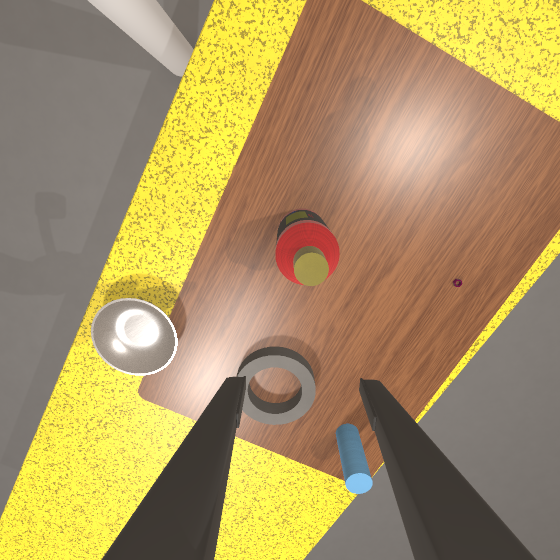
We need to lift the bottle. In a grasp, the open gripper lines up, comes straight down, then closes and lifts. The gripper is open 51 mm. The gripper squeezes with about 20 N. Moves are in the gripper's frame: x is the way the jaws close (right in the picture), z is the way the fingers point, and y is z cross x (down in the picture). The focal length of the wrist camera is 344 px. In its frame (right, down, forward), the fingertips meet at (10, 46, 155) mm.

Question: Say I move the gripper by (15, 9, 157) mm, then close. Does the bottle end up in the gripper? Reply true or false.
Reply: false

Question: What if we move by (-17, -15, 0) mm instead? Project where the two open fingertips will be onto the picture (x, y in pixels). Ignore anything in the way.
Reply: (206, 351) and (323, 353)

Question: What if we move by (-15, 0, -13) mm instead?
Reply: (207, 399) and (330, 402)
